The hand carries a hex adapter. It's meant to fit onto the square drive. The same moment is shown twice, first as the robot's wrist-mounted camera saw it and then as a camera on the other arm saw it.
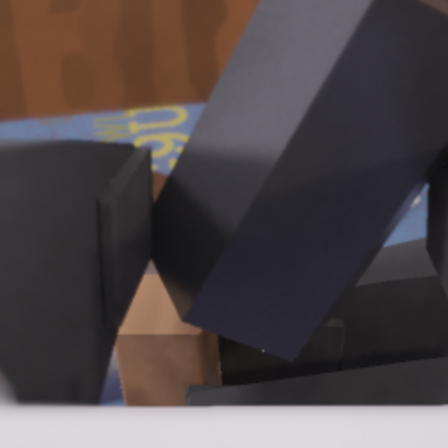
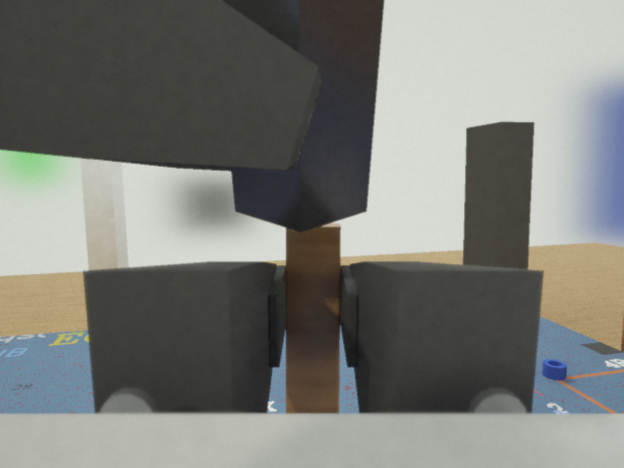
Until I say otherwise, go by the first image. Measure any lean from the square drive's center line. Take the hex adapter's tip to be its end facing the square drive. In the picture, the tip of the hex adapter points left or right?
left
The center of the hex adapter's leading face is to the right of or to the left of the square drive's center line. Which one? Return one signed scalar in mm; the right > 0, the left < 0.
11.1
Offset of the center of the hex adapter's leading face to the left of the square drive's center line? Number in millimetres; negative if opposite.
-11.1
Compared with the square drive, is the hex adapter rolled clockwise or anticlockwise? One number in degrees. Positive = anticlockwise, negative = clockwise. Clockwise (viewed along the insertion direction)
-26
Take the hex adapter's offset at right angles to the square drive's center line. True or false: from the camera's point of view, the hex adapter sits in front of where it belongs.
True
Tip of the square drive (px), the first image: [163, 303]
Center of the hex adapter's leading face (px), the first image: [240, 274]
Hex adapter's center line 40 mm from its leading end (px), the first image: [387, 34]
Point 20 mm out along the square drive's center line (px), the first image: [148, 188]
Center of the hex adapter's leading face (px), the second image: [301, 194]
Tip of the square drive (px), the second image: [314, 224]
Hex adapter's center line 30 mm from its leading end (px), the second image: [300, 46]
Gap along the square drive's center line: 7.3 mm
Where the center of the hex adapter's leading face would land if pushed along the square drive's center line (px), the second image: [301, 228]
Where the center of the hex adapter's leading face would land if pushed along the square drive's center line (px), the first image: [243, 314]
